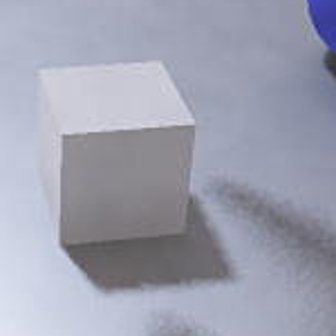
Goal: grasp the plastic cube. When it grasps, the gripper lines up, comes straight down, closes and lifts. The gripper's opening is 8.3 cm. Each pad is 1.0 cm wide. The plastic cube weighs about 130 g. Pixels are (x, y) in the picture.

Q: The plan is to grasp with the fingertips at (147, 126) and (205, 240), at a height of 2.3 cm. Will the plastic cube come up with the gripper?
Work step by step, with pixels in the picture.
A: Way in: a finger hits the plastic cube at (162, 65).
Answer: No.
